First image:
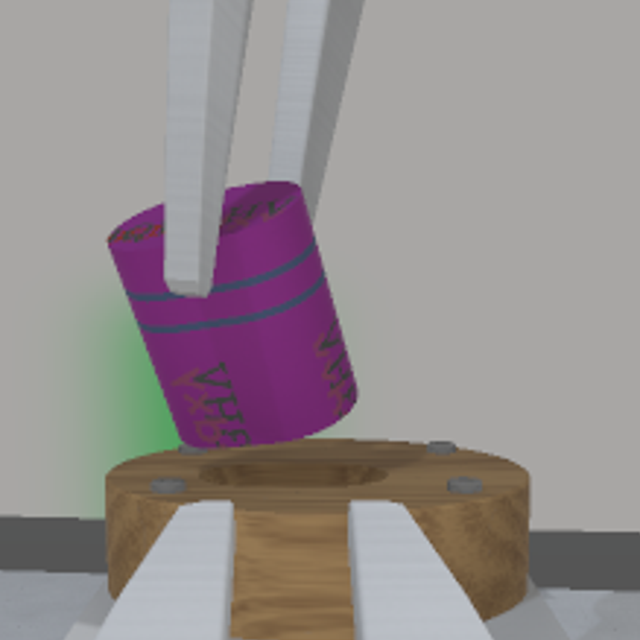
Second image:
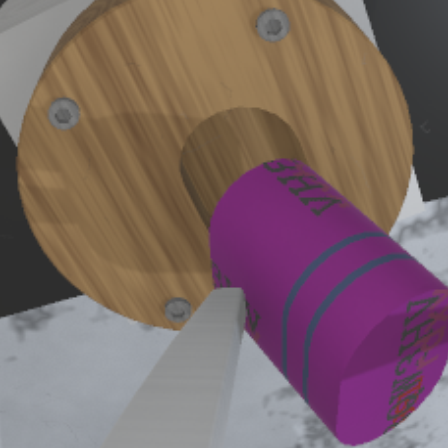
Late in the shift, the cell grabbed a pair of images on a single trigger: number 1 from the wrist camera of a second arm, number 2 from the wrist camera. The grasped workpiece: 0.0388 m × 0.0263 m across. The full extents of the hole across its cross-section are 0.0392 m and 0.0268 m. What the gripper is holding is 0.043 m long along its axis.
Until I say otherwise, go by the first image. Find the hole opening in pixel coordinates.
[293, 474]

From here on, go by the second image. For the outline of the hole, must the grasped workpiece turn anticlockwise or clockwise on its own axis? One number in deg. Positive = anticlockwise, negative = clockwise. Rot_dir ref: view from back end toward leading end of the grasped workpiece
17

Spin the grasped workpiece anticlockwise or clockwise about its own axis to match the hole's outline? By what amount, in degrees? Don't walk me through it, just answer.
anticlockwise, 17°

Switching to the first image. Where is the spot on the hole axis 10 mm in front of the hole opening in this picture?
[292, 426]

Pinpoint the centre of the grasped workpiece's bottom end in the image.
[266, 411]

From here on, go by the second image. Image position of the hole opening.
[251, 186]

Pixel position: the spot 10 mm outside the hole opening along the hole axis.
[257, 209]

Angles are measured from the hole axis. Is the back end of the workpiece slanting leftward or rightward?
It slants rightward.

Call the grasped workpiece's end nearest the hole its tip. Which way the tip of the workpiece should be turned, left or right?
It should be turned to the right.

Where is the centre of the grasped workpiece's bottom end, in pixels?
[266, 237]

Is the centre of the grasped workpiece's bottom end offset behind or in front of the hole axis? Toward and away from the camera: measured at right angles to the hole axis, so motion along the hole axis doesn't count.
behind

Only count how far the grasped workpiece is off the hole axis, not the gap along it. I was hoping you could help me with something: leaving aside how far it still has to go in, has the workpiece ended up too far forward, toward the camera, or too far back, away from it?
back

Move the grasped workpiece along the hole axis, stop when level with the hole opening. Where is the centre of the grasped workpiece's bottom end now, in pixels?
[258, 206]

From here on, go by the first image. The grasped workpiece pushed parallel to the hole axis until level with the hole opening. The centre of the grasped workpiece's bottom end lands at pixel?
[267, 474]

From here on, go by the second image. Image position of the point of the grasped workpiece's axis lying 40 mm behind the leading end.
[386, 362]

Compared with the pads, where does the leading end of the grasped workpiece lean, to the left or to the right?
left

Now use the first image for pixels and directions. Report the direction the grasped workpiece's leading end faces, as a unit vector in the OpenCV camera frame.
[0.27, 0.83, 0.49]

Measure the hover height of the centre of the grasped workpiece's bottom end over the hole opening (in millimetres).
13.1 mm

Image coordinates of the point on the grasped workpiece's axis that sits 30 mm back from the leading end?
[223, 278]

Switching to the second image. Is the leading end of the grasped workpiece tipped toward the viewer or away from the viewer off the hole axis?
toward

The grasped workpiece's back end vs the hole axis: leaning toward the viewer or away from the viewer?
away

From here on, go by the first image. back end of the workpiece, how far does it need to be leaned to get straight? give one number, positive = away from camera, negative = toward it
+21°
